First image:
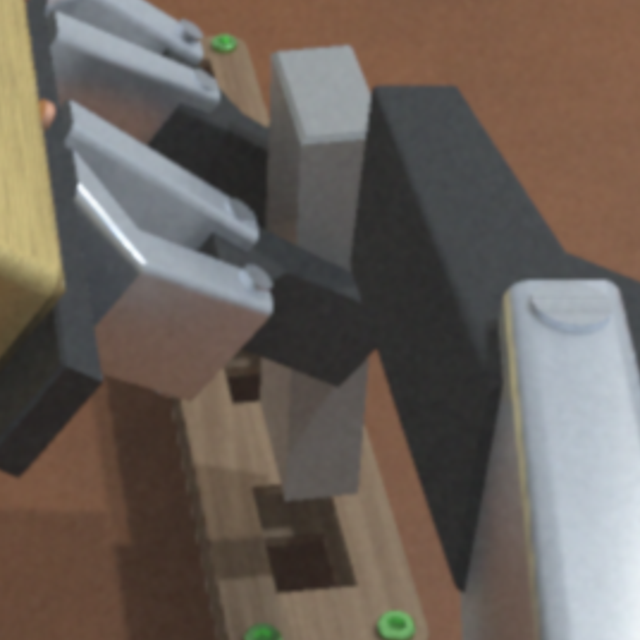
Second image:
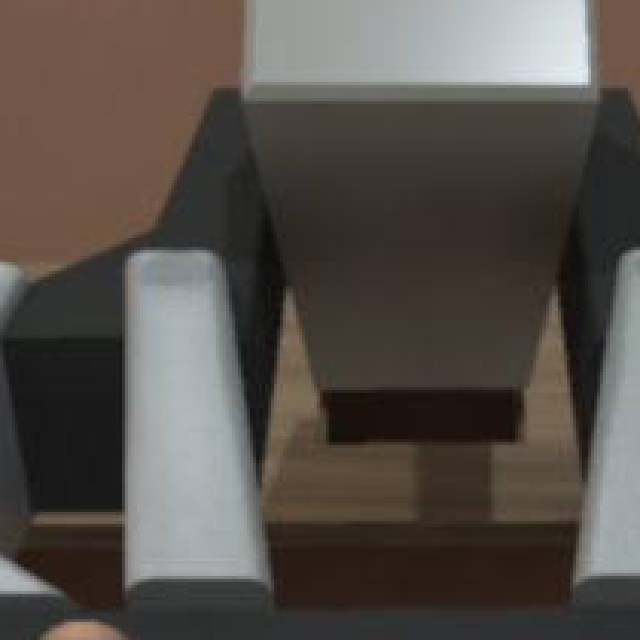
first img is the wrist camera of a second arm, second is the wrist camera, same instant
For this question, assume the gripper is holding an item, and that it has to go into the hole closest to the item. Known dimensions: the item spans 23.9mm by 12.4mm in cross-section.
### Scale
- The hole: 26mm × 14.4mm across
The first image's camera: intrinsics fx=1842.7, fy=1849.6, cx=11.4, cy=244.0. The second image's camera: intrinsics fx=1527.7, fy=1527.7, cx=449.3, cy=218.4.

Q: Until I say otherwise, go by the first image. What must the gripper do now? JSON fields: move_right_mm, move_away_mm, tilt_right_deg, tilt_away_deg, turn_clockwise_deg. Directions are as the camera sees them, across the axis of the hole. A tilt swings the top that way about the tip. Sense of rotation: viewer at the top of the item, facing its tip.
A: {"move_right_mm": 0.0, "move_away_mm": 0.0, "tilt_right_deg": 0, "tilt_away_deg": 0, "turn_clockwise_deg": 0}
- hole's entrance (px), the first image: [303, 534]
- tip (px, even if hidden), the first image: [307, 450]
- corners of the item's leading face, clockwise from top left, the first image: [265, 408], [325, 403], [352, 494], [288, 500]
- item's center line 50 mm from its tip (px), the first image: [320, 223]
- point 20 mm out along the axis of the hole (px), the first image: [307, 456]
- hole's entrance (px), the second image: [421, 387]
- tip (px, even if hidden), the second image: [421, 337]
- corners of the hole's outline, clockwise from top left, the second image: [320, 333], [523, 332], [526, 443], [317, 444]
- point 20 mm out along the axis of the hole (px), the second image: [421, 341]
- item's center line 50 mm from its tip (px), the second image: [421, 161]
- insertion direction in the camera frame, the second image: [-0.02, 0.37, 0.93]
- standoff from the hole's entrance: 21 mm
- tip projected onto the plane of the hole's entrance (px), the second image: [422, 387]
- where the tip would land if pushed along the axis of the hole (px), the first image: [303, 535]
